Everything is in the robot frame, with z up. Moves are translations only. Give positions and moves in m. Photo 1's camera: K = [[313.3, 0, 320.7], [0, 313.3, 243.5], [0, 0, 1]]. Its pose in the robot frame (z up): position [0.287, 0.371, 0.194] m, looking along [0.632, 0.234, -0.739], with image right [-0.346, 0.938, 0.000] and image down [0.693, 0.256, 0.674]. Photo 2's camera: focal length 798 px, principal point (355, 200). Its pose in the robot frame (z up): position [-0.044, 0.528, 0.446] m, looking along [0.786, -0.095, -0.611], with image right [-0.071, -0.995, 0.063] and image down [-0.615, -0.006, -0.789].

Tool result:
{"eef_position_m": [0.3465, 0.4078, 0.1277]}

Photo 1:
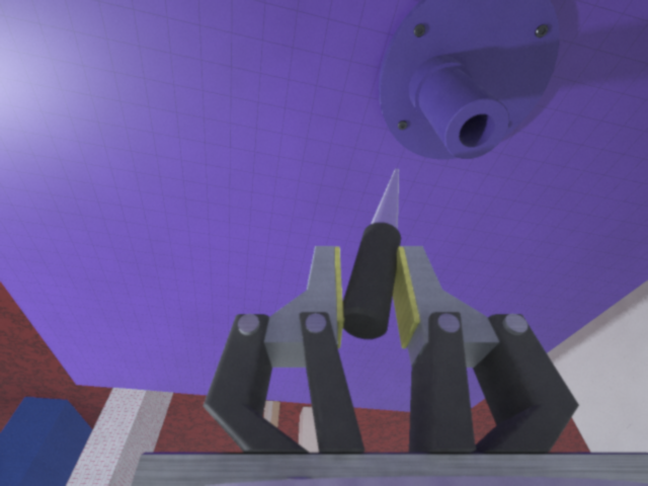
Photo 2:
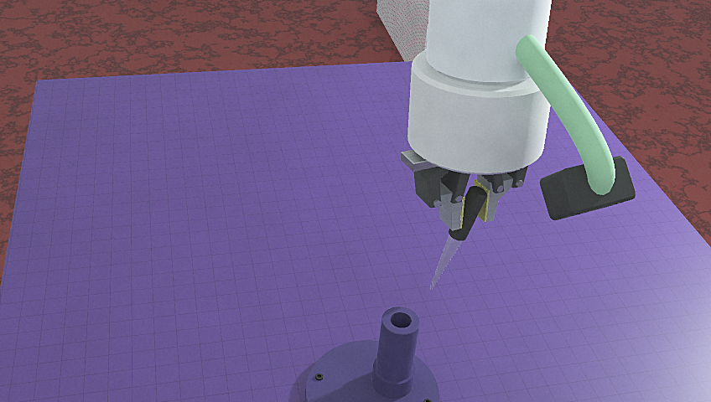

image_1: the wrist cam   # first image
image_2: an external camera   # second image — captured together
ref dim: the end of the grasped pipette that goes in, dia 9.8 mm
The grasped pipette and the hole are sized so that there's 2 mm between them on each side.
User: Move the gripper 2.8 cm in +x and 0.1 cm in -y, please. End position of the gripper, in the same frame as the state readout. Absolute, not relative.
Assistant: [0.3745, 0.4068, 0.1277]
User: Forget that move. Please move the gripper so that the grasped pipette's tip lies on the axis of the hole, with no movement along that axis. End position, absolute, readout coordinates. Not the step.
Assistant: [0.3212, 0.4308, 0.1277]
